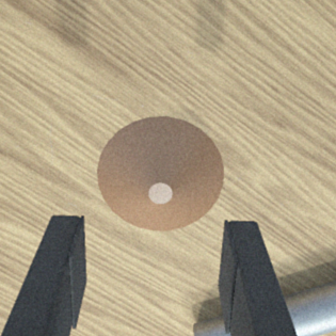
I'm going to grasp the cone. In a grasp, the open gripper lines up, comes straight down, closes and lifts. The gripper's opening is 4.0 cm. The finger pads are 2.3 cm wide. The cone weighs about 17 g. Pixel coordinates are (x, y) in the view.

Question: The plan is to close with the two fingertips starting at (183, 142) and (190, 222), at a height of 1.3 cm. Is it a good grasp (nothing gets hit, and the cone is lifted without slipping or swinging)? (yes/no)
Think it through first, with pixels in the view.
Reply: Way in: clear.
The fingers overlap it by 0.4 cm from their tips.
They meet a corner or a slope.
That's too steep for friction to hold.
Answer: no
